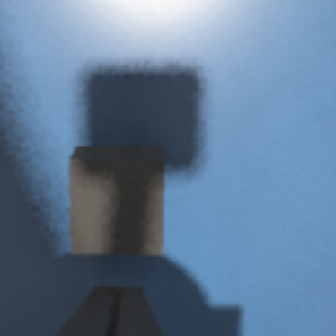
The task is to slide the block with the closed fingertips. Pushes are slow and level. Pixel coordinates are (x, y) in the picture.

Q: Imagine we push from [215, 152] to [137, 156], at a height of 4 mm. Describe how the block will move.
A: It slides, and turns counterclockwise by about 35° (seen from above).
